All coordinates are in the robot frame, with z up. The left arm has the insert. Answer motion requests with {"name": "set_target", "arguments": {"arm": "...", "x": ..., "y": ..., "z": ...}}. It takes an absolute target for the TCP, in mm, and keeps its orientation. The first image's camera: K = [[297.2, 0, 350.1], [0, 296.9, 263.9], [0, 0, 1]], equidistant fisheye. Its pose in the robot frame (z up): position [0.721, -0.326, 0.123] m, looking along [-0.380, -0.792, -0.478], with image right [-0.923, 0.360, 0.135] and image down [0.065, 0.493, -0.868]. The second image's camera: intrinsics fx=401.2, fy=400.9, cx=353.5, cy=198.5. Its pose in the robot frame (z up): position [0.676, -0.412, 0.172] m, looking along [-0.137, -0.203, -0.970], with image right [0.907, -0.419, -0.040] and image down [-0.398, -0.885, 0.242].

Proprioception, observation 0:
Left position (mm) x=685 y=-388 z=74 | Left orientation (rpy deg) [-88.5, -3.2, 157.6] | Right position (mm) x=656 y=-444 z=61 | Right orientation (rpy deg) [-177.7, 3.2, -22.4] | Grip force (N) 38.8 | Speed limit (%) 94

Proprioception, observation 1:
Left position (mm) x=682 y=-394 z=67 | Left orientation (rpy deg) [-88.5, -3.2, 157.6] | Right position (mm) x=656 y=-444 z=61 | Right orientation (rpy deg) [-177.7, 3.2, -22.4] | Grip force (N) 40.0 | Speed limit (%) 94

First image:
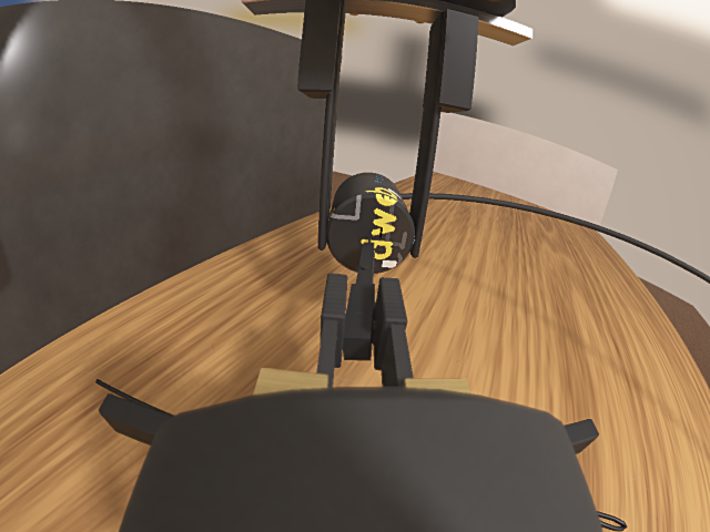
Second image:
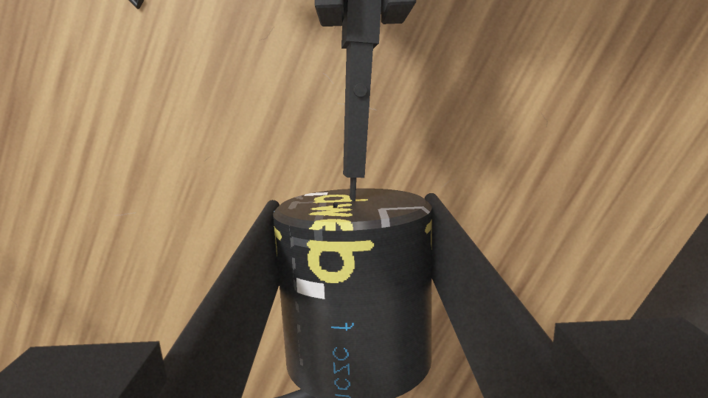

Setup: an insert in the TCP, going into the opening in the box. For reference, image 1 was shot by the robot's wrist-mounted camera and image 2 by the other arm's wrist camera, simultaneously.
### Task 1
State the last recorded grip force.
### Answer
40.0 N
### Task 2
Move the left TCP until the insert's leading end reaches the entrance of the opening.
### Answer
{"name": "set_target", "arguments": {"arm": "left", "x": 678, "y": -393, "z": 72}}
